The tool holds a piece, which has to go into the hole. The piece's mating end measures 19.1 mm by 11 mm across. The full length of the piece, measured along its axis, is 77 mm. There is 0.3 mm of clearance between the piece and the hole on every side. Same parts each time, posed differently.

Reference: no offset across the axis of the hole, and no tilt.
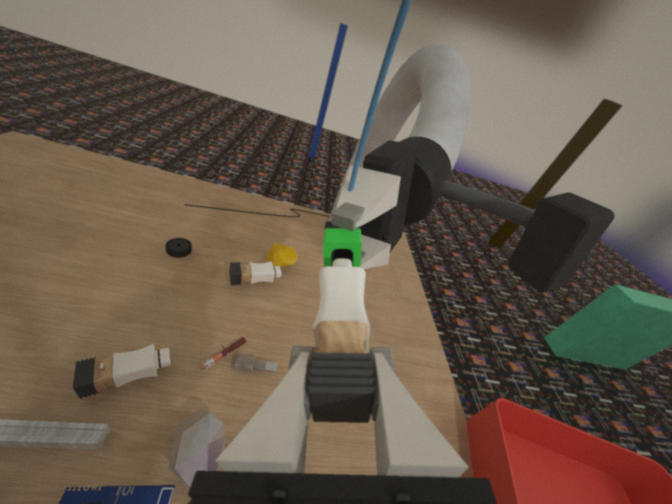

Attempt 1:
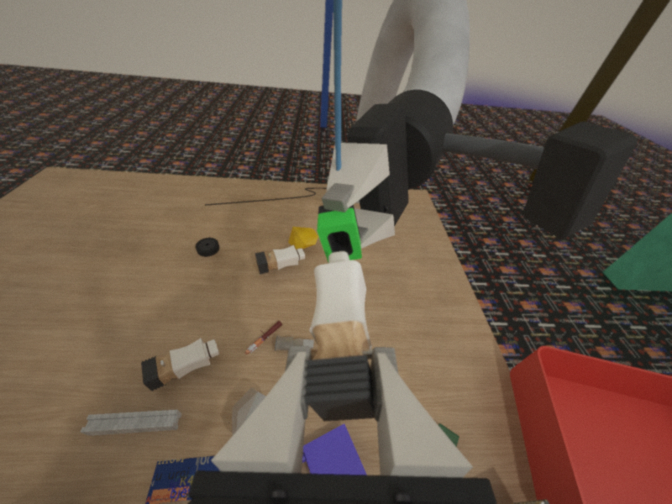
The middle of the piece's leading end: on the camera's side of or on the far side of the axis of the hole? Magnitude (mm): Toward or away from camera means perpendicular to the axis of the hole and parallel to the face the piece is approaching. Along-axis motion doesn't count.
0.0 mm
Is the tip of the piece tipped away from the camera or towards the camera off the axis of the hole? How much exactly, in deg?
0°
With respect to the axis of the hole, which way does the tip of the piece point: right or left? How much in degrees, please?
0°
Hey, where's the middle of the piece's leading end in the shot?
(340, 262)
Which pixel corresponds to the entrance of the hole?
(340, 244)

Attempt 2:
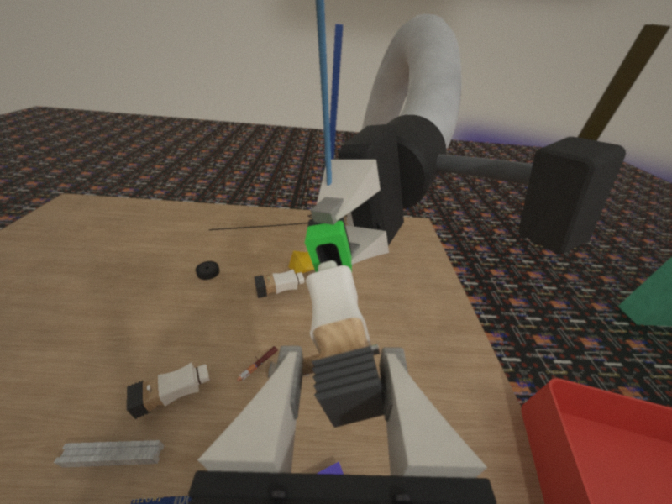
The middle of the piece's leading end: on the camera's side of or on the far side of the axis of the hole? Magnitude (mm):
5.7 mm to the far side
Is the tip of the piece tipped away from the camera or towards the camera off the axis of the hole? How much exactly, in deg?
2° away
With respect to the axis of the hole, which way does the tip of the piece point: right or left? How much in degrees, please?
9° left
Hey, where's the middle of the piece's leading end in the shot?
(329, 273)
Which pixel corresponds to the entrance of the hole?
(329, 257)

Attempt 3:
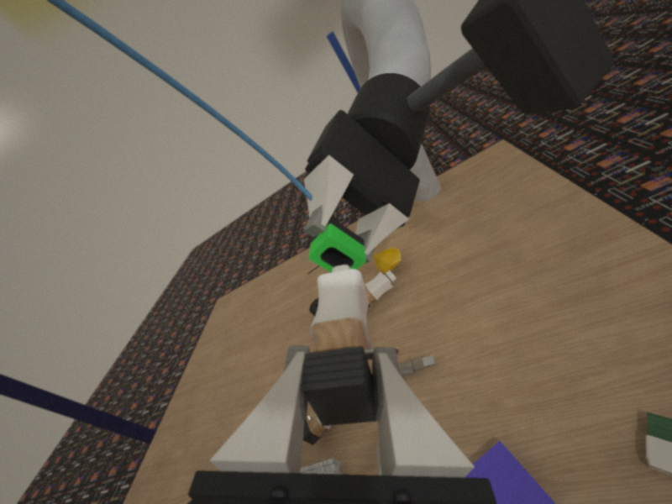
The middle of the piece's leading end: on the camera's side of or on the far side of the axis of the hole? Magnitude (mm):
1.8 mm to the far side
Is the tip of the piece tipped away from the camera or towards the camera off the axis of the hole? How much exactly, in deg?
5° away
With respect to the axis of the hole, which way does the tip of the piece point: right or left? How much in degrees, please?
1° right
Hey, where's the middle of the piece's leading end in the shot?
(343, 277)
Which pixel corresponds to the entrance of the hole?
(337, 259)

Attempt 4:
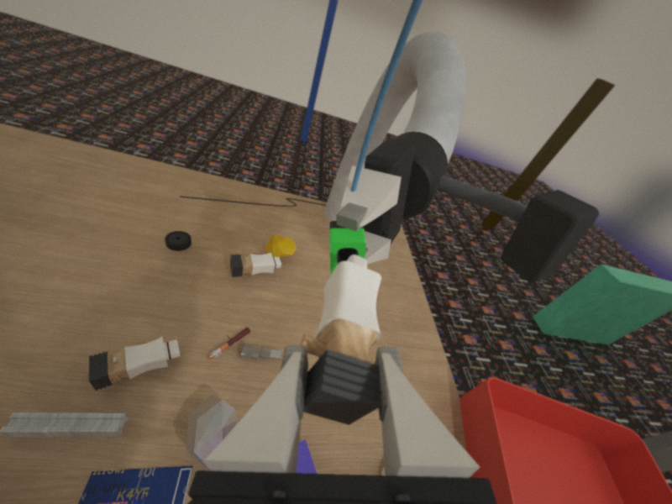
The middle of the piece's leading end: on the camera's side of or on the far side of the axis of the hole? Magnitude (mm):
10.3 mm to the camera's side
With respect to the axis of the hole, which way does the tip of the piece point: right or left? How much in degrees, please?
8° right
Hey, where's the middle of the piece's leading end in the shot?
(353, 266)
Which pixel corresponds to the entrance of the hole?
(347, 260)

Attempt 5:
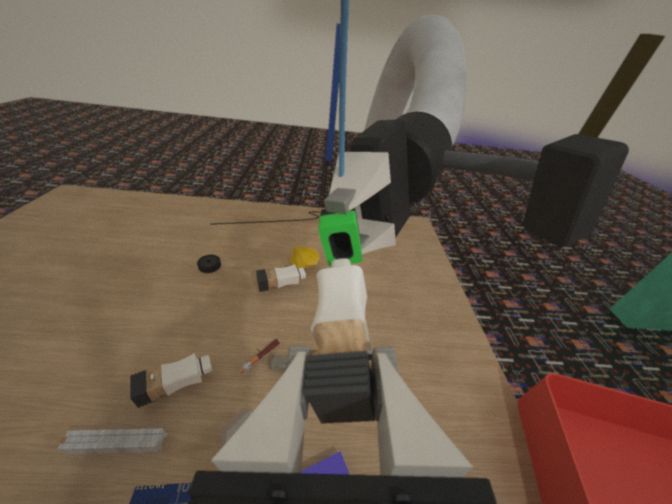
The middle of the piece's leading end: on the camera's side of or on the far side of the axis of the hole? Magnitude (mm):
6.6 mm to the far side
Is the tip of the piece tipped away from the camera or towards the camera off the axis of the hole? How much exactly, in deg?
0°
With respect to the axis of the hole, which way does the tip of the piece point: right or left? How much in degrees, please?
0°
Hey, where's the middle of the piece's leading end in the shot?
(342, 270)
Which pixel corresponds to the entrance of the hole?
(341, 246)

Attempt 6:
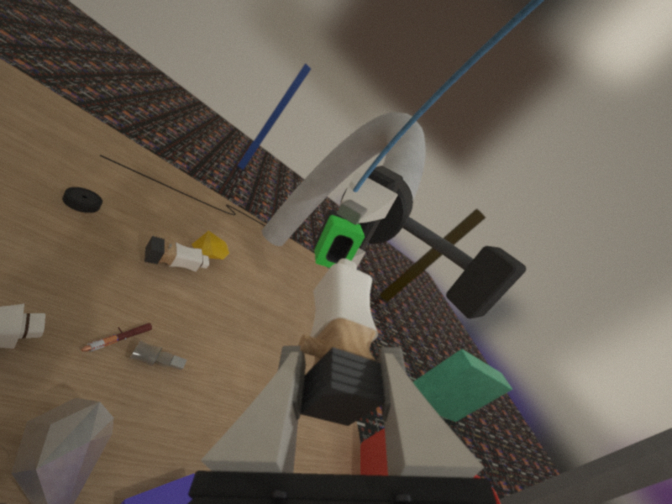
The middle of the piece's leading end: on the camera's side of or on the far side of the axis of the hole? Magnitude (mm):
1.8 mm to the far side
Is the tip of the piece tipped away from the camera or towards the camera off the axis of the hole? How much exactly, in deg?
4° towards
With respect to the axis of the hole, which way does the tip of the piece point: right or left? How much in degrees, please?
8° right
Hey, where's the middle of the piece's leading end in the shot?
(342, 270)
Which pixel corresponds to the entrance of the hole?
(339, 249)

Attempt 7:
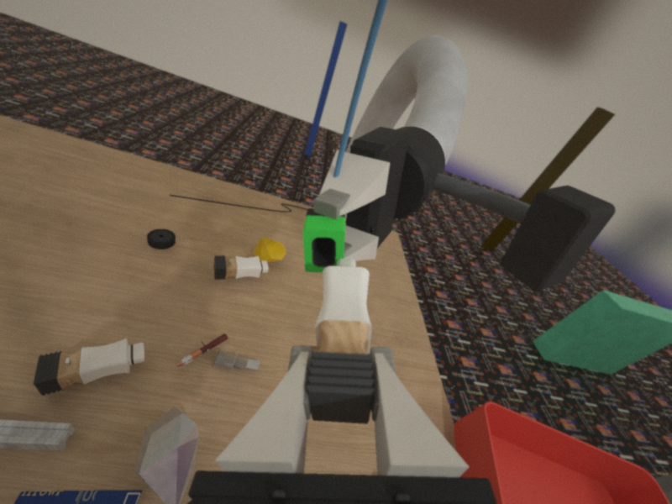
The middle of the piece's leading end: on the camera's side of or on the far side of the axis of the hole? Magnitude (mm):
12.4 mm to the far side
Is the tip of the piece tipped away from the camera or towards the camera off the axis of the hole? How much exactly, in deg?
0°
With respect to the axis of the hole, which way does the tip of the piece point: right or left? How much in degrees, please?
2° right
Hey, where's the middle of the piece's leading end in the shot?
(346, 270)
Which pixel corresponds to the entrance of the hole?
(323, 252)
